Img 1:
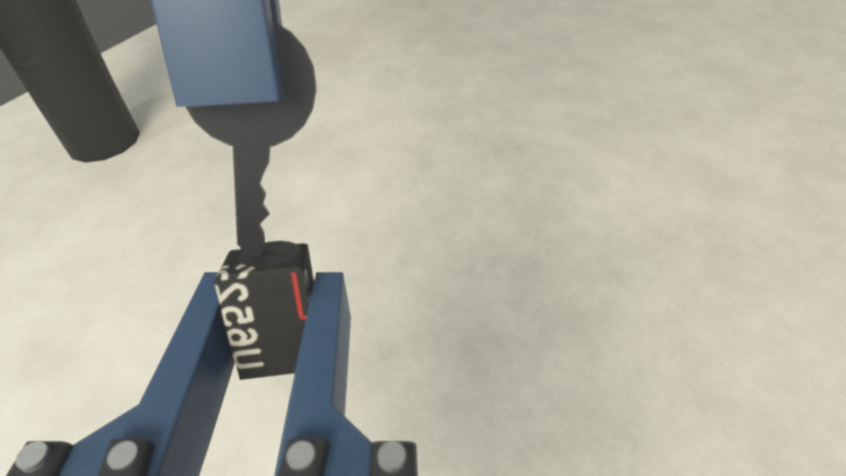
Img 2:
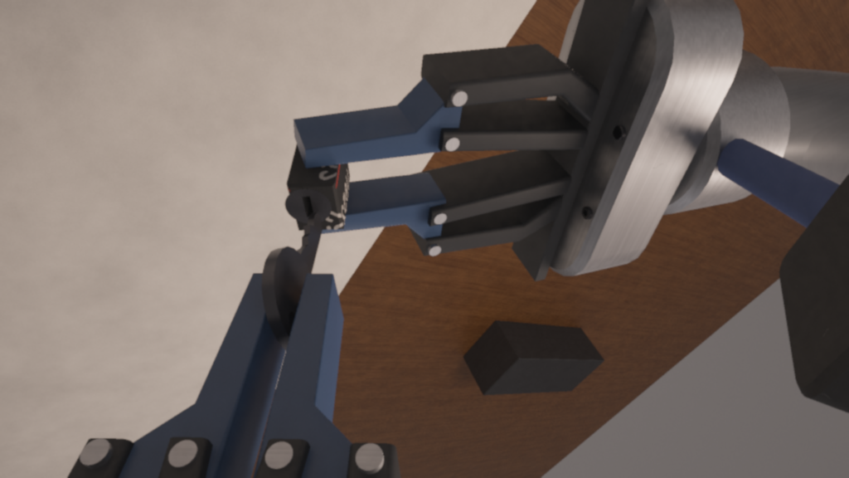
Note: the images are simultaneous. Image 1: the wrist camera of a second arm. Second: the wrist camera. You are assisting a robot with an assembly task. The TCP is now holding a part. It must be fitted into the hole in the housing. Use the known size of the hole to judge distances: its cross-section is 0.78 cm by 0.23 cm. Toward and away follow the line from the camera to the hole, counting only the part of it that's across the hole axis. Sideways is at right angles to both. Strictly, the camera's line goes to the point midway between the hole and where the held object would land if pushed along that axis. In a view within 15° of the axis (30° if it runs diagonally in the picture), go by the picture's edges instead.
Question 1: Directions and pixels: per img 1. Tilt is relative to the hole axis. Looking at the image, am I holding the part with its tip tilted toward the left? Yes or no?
Yes
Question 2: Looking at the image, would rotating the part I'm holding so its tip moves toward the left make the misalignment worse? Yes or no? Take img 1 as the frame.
Yes
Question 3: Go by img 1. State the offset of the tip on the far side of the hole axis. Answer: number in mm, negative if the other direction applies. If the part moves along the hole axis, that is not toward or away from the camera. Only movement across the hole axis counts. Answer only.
-1.3
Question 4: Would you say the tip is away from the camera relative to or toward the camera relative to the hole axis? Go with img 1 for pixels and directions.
Toward
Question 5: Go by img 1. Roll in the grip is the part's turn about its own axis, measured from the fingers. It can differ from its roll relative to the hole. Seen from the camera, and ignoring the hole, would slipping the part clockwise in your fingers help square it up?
Yes
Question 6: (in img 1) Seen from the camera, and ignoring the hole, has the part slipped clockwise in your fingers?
No
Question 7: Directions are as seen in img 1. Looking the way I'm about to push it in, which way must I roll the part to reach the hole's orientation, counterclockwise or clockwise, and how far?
Clockwise, 13.1°.
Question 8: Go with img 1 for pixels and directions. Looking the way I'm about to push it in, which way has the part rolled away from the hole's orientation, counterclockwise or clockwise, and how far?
Counterclockwise, 13.1°.
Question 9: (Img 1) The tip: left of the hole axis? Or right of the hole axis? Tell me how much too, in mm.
Left, 3.0 mm
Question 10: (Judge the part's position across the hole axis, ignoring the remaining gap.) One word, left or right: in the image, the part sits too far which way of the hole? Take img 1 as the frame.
left
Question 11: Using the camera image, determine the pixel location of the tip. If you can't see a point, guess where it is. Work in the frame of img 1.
[255, 254]
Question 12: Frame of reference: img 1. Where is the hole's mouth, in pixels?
[269, 253]
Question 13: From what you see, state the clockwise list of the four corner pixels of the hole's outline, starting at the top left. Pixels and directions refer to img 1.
[252, 252], [287, 249], [286, 254], [250, 257]
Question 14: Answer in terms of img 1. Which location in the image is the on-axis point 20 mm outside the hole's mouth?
[252, 167]
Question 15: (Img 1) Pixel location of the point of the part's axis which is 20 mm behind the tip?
[252, 166]
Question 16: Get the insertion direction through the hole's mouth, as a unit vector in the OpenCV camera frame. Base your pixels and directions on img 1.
[0.05, 0.91, 0.42]
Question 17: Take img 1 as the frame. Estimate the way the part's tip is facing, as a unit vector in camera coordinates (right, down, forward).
[-0.11, 0.91, 0.40]
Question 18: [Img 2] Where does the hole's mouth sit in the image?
[308, 206]
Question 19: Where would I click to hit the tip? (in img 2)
[316, 215]
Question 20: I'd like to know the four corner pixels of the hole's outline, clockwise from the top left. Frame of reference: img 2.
[301, 196], [309, 196], [314, 216], [306, 216]
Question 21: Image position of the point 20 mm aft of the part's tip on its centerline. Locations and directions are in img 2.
[304, 257]
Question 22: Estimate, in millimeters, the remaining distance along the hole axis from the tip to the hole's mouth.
1.0 mm
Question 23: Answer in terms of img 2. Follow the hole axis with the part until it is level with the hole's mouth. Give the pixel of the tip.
[316, 213]
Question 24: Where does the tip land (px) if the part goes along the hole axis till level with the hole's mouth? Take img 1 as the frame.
[255, 258]
